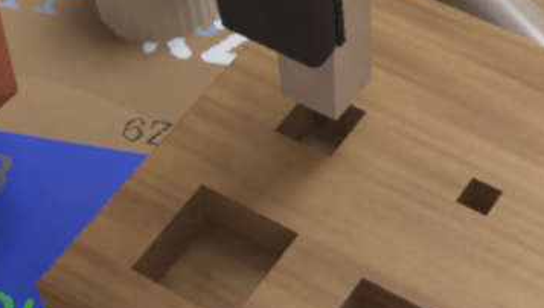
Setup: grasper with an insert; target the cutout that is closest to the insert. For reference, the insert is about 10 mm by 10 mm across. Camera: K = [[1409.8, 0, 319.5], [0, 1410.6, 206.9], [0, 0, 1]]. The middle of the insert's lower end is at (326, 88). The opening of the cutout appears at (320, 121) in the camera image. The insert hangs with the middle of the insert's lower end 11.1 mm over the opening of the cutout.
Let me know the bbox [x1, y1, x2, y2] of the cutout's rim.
[273, 85, 367, 158]
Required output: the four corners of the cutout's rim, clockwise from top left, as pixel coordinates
(311, 85), (367, 111), (330, 158), (273, 130)
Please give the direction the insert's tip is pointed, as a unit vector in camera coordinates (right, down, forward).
[0.04, 0.62, 0.78]
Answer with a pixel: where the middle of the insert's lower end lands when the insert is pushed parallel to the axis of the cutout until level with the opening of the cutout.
(330, 133)
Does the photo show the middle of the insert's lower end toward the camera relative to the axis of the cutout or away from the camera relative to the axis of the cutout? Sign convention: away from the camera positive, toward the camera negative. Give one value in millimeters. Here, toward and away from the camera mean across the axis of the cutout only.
-2.6
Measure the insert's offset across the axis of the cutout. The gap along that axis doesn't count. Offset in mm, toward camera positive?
2.6 mm
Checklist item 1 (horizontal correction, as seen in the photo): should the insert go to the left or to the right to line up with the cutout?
Left
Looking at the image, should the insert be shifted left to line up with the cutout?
Yes
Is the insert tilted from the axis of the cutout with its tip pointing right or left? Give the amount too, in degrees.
Left, 2 degrees
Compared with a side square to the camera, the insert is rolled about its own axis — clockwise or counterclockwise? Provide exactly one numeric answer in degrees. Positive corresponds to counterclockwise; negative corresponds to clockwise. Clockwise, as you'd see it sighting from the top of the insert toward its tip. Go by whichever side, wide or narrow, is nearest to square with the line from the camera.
-35
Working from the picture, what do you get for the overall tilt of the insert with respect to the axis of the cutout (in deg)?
3 degrees
